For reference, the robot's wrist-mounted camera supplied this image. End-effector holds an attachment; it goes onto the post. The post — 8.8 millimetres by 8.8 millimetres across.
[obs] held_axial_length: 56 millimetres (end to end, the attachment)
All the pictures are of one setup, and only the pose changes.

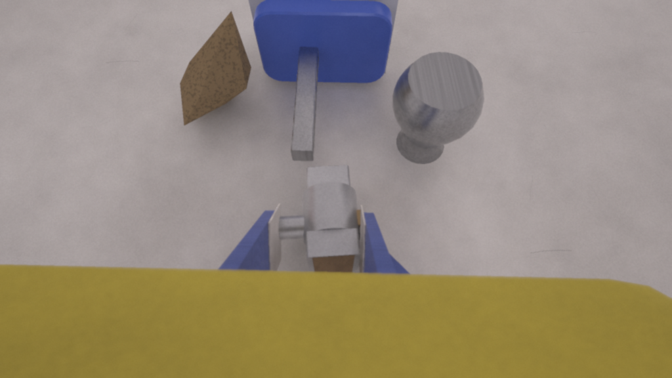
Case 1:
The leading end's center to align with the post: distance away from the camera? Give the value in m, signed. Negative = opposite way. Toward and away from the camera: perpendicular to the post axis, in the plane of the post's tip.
-0.0062

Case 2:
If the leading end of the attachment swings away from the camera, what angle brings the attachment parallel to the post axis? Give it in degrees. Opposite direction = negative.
-3

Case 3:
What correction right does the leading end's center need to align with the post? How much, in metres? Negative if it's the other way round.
-0.0109

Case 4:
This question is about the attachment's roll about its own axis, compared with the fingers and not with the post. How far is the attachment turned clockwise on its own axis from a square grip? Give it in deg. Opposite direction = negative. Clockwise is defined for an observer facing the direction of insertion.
0
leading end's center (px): (327, 175)

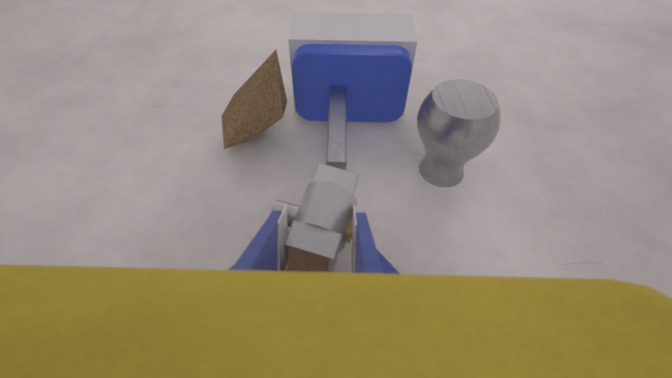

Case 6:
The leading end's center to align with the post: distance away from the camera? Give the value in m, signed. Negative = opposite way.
+0.0020

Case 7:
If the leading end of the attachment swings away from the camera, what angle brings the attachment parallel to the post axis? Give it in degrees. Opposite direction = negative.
+9

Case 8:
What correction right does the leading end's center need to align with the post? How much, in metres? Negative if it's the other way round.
-0.0006

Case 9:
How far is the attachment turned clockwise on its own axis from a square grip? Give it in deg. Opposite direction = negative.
+3
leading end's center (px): (337, 178)

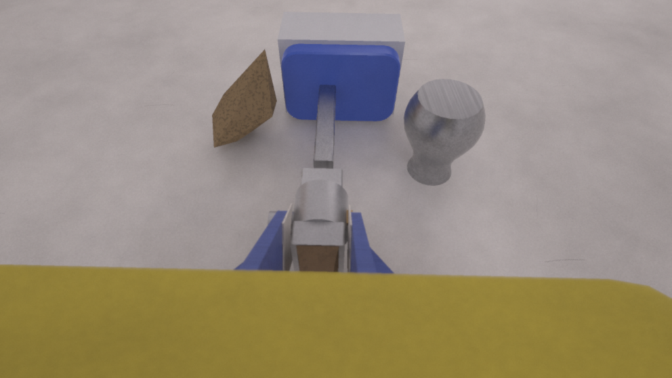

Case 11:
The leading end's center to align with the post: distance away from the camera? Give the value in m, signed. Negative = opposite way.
0.0000

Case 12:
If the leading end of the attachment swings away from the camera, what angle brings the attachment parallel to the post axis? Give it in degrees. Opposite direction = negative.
0

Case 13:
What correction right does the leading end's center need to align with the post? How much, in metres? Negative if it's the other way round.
0.0000

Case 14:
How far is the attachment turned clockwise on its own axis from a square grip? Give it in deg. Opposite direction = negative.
0
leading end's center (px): (322, 181)

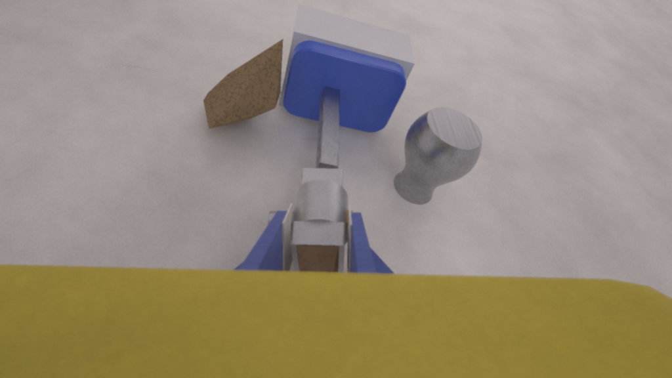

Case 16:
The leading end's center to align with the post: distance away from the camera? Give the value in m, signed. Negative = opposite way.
+0.0004

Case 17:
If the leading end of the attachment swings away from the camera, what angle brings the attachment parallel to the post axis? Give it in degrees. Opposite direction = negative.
0

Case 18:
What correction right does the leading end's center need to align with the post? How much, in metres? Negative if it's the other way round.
+0.0015

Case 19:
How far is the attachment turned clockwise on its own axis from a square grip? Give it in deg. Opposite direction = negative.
0
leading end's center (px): (322, 181)

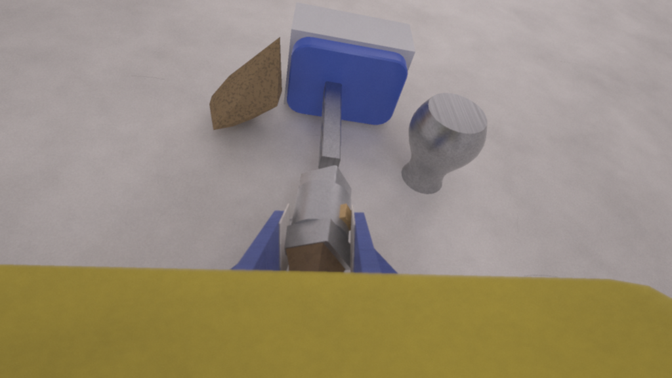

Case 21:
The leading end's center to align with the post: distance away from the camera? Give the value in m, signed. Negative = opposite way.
-0.0014

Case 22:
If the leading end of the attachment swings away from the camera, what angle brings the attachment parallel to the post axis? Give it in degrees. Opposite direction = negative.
0

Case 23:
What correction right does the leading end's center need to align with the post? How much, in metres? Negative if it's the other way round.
+0.0008

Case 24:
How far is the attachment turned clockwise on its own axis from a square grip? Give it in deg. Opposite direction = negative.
-25
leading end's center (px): (326, 181)

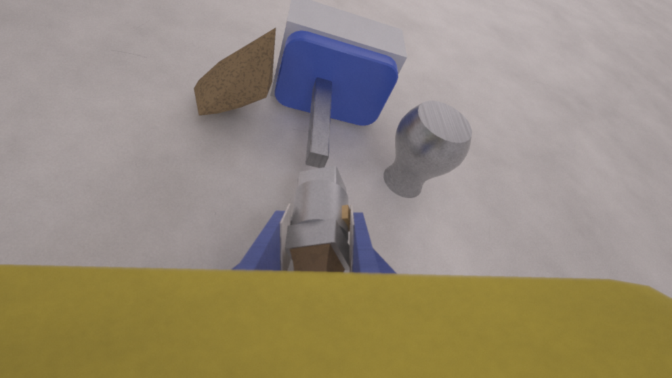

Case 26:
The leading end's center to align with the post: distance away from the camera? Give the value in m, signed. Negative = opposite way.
-0.0024

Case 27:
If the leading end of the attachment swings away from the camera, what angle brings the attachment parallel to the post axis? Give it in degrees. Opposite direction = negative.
0

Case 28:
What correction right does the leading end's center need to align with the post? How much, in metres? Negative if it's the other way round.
-0.0031

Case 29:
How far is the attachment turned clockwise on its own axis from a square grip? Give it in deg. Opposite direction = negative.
-17
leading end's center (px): (322, 181)

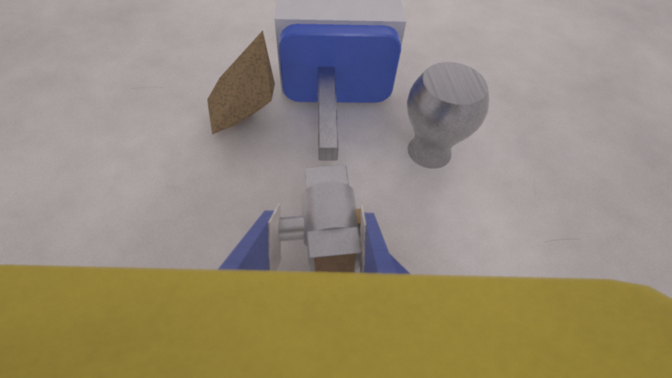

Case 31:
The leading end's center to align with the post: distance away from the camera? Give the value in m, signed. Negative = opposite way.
+0.0005

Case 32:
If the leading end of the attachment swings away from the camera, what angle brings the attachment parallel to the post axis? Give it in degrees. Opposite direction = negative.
+7

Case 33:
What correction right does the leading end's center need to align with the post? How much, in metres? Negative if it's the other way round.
+0.0014

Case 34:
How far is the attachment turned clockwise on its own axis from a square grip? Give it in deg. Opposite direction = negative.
+1
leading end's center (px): (325, 176)

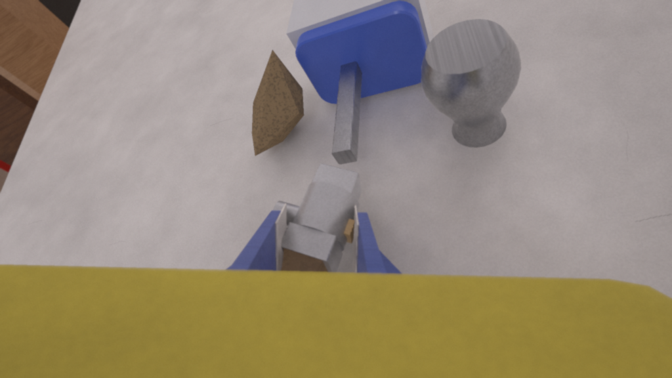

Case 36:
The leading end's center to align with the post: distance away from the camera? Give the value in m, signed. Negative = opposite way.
-0.0015

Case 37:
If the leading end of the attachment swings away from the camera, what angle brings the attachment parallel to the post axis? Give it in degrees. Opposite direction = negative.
+7

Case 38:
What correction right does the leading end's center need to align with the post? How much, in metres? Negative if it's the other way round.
+0.0007

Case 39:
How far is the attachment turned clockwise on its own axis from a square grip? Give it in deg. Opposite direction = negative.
-7
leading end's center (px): (341, 177)
